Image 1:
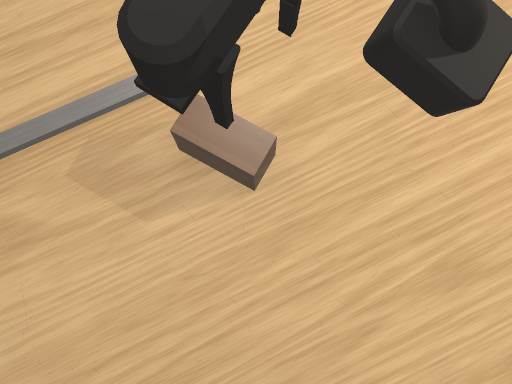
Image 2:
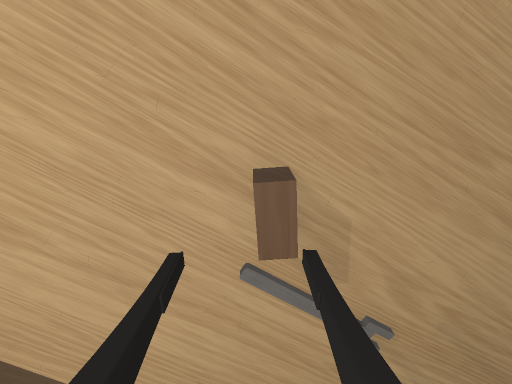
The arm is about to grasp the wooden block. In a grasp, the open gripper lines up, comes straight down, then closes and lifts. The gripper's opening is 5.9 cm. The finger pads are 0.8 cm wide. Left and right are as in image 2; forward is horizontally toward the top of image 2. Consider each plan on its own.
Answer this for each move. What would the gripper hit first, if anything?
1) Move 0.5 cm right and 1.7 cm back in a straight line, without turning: Nothing
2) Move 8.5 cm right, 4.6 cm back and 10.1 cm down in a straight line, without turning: The wooden block
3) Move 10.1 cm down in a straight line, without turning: The wooden block
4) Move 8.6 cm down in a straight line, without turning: The wooden block
